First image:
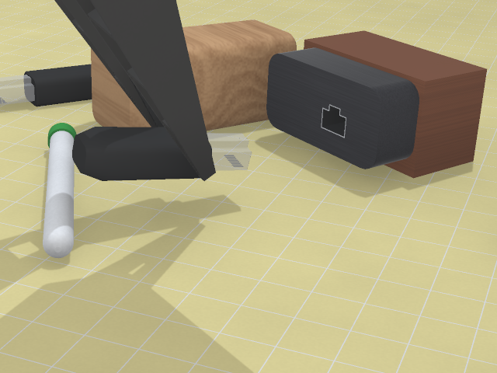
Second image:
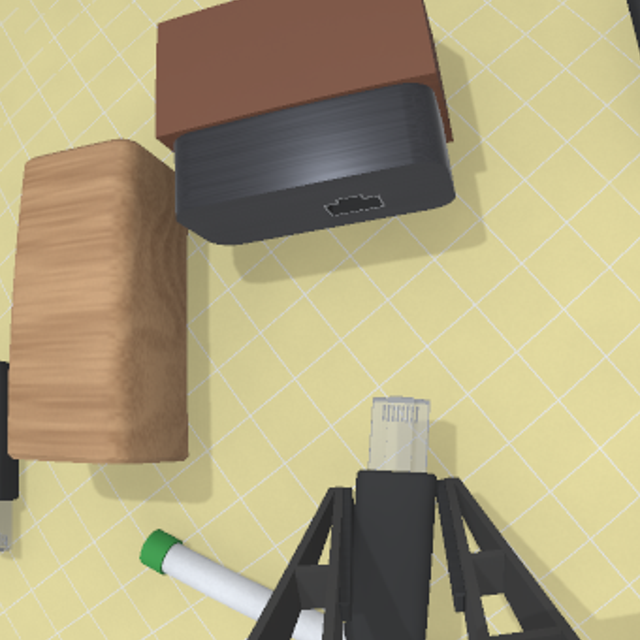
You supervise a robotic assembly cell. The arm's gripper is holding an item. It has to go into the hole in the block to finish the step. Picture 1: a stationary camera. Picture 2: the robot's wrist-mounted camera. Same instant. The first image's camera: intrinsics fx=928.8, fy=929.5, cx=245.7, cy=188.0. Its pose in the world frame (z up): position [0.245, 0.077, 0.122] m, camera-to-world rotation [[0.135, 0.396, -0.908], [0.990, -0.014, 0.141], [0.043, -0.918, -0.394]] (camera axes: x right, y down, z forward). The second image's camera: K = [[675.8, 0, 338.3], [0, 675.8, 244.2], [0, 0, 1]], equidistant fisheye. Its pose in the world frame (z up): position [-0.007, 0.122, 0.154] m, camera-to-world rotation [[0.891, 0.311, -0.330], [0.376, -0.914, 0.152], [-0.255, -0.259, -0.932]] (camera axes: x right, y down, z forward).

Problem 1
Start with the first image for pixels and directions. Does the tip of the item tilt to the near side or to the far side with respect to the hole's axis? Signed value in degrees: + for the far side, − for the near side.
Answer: -5

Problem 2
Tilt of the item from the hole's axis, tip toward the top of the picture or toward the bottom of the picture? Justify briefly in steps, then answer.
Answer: Tip at (242, 152)
50 mm back along its center line: (94, 153)
If it were straight, that would be at (103, 183)
The difference has a component of 31.3 px toward the top of the picture
At about 3.42 px/mm, that's 31.3 / 3.42 = 9.2 mm
Its tail end leans asin(9.2 / 50) = 11° that way, so its tip points toward the bottom of the picture
So: down

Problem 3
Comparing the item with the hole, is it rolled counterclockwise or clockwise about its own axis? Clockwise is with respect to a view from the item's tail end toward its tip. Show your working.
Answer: Across its tip, its midline runs from (238, 163) to (245, 140)
Matched to the hole, that would run from (239, 164) to (244, 138)
So it's rolled about 11° clockwise
So: clockwise

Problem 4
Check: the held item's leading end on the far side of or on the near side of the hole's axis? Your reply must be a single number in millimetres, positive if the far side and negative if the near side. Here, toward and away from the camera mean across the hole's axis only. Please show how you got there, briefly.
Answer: The first image: tip at (242, 152), hole at (333, 122)
The second image: tip at (401, 400), hole at (354, 205)
Let g be the gap along the axis, d the offset away from the first image's camera, and s the offset downward in the first image
s ≈ 2.9 mm
In the first image it looks 30.5 mm out along the axis: 0.76 g + 0.65 d = 30.5
In the second image it looks 4.9 mm across the axis (right is positive): -0.8 d + 0.6 s = 4.9
Solving: g = 43.5 mm, d = -4.0 mm
So: -4.0
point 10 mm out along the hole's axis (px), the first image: (311, 127)
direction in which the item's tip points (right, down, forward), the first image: [0.87, -0.03, 0.49]
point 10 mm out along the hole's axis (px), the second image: (359, 248)
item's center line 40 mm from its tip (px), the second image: (388, 593)
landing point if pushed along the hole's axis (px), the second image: (376, 203)
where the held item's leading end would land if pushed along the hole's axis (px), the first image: (342, 129)
